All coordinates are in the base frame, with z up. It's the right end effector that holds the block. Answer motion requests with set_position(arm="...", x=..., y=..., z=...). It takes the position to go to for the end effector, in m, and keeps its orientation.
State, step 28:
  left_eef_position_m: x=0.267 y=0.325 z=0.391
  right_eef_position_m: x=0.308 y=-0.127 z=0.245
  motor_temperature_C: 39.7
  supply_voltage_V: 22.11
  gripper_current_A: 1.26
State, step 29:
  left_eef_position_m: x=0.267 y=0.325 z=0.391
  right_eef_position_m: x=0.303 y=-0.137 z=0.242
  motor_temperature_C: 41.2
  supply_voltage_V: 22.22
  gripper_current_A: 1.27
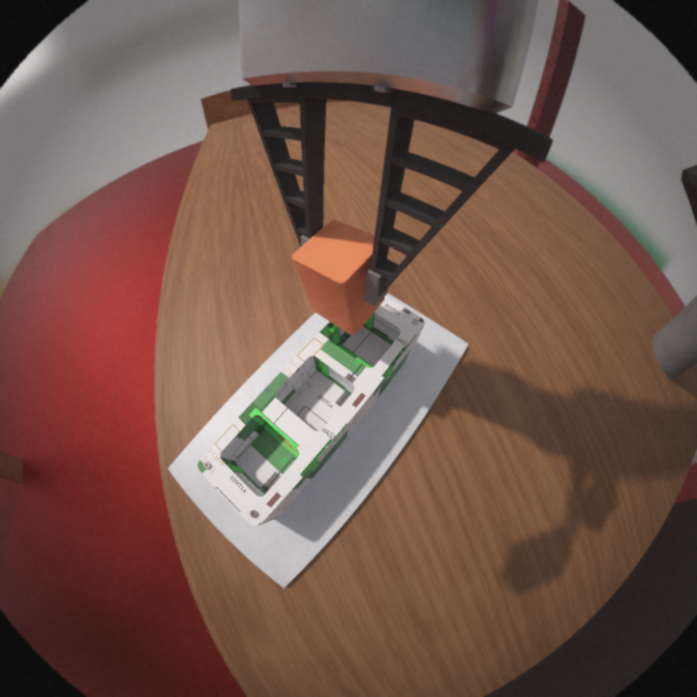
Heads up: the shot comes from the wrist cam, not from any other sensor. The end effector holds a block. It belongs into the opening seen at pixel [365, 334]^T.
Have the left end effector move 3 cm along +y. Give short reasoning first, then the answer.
Now at x=0.267 y=0.325 z=0.391
Move by x=0.000 y=0.030 z=0.000
x: 0.267 + 0.000 = 0.267
y: 0.325 + 0.030 = 0.355
z: 0.391 + 0.000 = 0.391
Answer: set_position(arm="left", x=0.267, y=0.355, z=0.391)

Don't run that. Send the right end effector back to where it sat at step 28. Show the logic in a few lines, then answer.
Now at x=0.303 y=-0.137 z=0.242
Move by x=0.005 y=0.010 z=0.003
x: 0.303 + 0.005 = 0.308
y: -0.137 + 0.010 = -0.127
z: 0.242 + 0.003 = 0.245
Answer: set_position(arm="right", x=0.308, y=-0.127, z=0.245)

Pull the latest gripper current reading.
1.27 A
